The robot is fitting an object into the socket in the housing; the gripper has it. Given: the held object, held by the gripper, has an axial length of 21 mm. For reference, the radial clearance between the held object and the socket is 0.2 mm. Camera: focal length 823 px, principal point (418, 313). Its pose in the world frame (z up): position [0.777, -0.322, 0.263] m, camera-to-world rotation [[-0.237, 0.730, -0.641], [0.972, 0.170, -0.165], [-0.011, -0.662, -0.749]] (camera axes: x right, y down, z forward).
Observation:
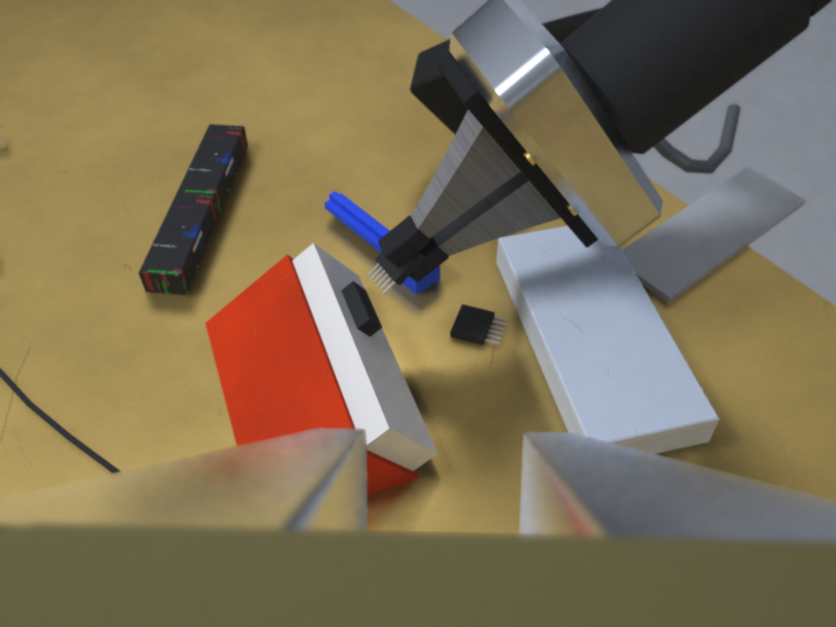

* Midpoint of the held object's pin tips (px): (376, 284)
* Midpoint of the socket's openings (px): (367, 303)
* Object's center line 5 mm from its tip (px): (385, 274)
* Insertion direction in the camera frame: [-0.77, 0.59, 0.24]
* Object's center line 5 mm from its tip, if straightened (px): (386, 276)
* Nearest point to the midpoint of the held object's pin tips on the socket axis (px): (384, 290)
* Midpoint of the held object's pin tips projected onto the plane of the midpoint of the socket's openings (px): (359, 297)
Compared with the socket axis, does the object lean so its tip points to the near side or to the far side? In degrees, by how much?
Near side, 8°
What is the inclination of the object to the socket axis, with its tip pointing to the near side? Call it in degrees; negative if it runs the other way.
8
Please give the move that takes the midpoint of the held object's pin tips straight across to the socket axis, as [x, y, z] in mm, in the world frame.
[-0.8, 2.7, -3.9]
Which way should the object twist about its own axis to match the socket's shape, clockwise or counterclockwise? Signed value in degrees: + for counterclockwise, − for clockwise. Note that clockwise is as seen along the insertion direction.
1
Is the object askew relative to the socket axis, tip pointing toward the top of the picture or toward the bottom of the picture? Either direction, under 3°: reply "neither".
Down
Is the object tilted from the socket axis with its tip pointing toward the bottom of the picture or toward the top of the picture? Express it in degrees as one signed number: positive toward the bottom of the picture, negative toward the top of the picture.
9
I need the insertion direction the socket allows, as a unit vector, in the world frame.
[0.46, -0.68, -0.57]
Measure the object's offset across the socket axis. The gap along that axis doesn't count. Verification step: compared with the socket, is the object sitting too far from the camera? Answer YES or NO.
NO
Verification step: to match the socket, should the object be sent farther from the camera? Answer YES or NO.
YES
